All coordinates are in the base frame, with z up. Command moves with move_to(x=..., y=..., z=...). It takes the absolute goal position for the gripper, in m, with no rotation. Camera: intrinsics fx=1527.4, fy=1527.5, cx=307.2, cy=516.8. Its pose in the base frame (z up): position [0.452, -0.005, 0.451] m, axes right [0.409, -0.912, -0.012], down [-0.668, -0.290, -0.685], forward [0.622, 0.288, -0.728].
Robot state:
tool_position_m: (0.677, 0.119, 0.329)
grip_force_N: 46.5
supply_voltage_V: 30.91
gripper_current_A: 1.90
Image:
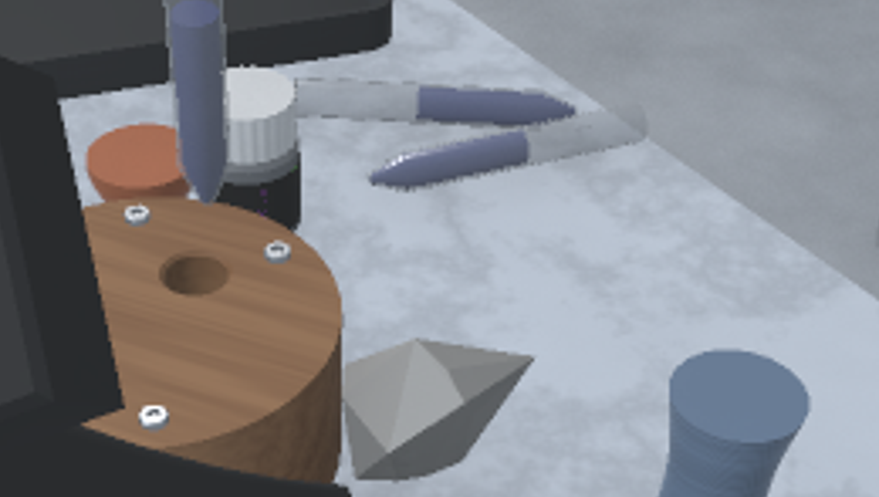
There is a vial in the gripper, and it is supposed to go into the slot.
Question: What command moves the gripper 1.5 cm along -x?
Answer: move_to(x=0.662, y=0.119, z=0.329)
